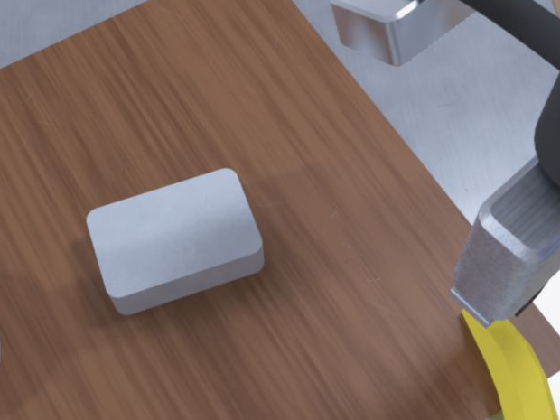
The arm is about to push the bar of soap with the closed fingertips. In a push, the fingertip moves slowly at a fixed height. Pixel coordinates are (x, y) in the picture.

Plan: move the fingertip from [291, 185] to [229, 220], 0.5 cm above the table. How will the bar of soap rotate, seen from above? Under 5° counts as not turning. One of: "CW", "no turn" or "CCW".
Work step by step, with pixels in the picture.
In the picture, it goes mostly left.
The center of mass is at [176, 240]. Projected to the push's height, it's at [178, 247].
The push's line passes through the center of mass.
Pushing left, through the center of mass, slides it with almost no turn.
Answer: no turn
